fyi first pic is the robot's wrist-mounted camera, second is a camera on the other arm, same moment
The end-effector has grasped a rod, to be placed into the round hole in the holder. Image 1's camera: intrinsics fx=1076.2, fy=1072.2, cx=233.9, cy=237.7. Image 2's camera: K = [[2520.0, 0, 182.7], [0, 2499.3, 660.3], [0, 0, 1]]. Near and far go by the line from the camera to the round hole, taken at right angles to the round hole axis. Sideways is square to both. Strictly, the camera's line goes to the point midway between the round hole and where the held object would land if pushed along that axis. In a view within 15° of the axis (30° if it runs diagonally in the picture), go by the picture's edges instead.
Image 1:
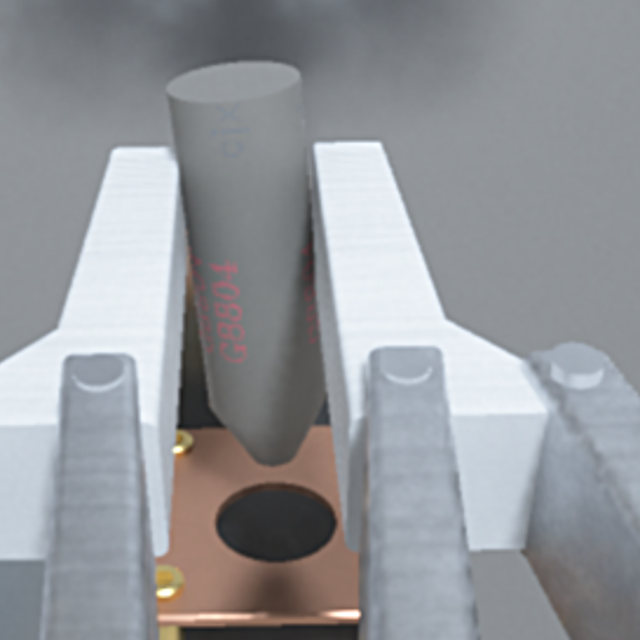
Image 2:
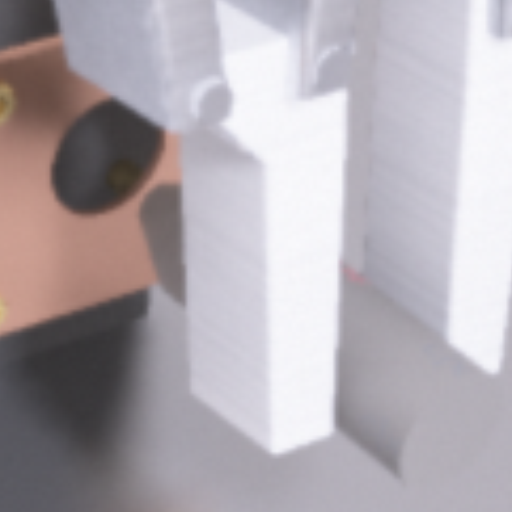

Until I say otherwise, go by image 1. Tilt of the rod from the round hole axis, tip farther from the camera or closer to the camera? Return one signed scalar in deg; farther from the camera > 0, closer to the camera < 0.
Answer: 0

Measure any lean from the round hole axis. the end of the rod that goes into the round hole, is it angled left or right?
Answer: right

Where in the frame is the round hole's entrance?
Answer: [275, 520]

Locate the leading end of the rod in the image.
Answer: [274, 452]

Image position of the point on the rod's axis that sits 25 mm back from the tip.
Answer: [257, 298]

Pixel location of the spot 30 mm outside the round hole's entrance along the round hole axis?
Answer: [272, 344]

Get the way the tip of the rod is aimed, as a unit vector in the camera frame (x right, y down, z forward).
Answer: [0.11, 0.90, 0.42]

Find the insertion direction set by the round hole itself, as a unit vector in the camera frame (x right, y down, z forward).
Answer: [0.03, 0.91, 0.42]

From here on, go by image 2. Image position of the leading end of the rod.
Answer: [158, 205]

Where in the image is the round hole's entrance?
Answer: [109, 155]

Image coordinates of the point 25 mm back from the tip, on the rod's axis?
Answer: [285, 302]

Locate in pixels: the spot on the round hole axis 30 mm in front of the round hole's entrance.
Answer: [241, 274]

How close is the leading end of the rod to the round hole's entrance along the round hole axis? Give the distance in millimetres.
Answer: 11.7 mm

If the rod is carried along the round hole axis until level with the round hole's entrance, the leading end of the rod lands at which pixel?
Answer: [108, 160]

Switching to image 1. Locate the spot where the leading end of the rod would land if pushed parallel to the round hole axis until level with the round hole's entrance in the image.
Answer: [275, 517]

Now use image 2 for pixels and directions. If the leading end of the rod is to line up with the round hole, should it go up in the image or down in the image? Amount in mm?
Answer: 0.4 mm up

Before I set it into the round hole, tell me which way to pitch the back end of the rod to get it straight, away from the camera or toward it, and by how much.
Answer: Toward the camera by 3°

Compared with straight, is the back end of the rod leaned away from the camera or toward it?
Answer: Away from the camera

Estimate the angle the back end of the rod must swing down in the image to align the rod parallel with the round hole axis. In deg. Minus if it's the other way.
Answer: +3

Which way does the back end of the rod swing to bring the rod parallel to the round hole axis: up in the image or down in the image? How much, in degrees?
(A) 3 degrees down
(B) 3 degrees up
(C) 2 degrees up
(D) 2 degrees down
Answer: A
